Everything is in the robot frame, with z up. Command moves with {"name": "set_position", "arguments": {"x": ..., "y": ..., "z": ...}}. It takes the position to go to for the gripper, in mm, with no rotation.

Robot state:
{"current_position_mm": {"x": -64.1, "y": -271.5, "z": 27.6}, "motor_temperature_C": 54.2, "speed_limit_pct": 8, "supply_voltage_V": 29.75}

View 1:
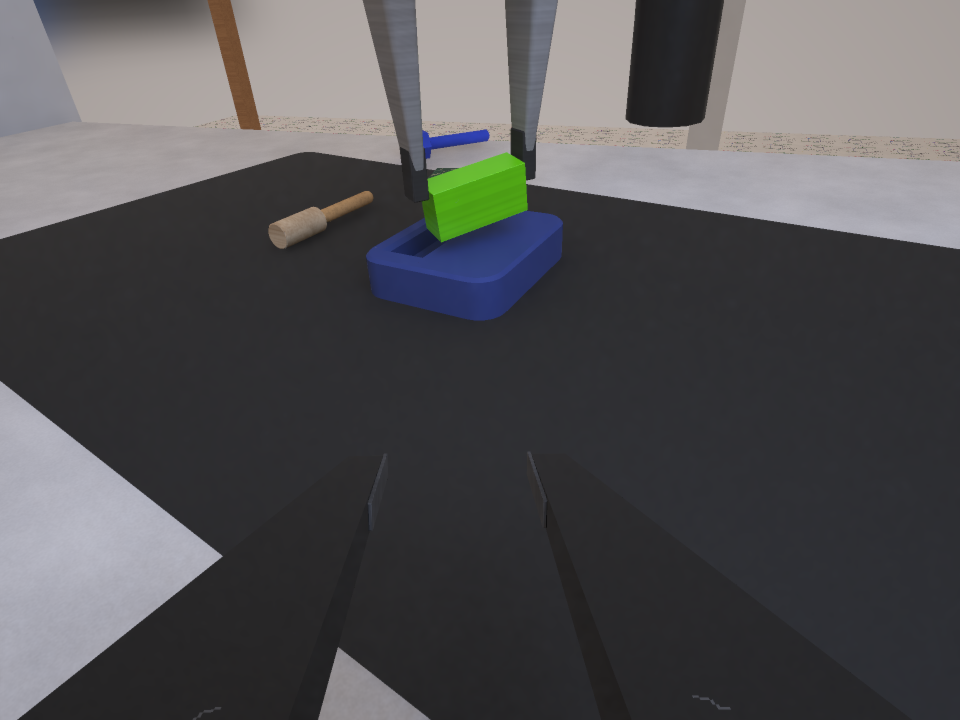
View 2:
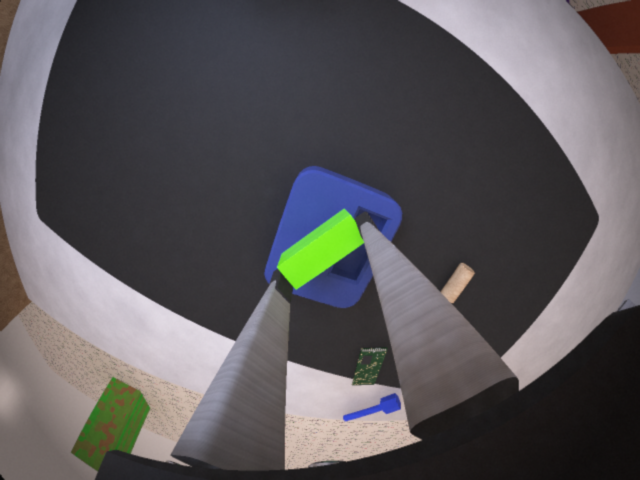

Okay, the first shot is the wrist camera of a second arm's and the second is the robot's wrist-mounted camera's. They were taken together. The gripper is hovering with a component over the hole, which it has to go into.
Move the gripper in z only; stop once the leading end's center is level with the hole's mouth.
{"name": "set_position", "arguments": {"x": -64.1, "y": -271.5, "z": 16.3}}

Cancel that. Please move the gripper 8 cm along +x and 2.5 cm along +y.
{"name": "set_position", "arguments": {"x": 15.9, "y": -246.5, "z": 27.6}}
